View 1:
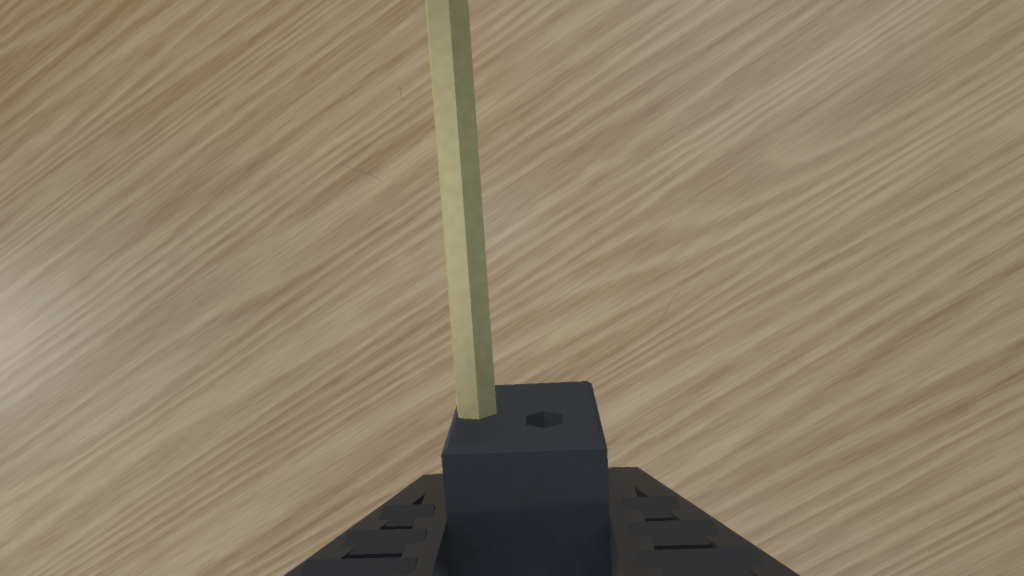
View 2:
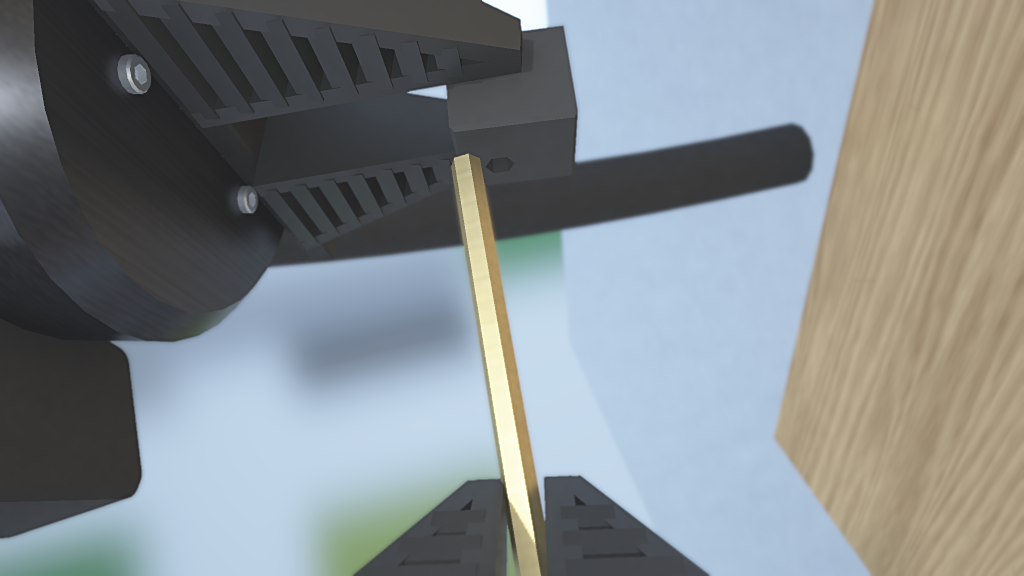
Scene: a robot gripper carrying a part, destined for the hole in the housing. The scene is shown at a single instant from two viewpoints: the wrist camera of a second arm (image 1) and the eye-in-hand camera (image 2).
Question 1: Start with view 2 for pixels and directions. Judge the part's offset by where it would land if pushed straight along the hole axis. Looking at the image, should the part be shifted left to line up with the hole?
No
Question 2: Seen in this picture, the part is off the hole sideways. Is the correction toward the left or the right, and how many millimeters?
Toward the right, 5 mm
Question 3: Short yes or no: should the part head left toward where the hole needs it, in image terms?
No
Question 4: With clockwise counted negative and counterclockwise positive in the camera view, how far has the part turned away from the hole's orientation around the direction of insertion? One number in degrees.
+12°
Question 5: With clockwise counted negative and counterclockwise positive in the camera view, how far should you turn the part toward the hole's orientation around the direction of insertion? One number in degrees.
-12°
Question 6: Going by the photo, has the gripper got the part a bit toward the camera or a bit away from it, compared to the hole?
A bit toward the camera, 6 mm.
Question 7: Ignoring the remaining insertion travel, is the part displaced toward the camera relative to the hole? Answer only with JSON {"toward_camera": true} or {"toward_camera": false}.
{"toward_camera": true}
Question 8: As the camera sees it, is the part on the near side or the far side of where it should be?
the near side
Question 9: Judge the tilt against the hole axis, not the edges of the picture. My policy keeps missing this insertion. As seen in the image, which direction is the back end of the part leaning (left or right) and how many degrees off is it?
Right, 4 degrees
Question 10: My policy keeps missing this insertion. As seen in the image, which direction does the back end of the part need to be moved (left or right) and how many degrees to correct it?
Left, 4 degrees
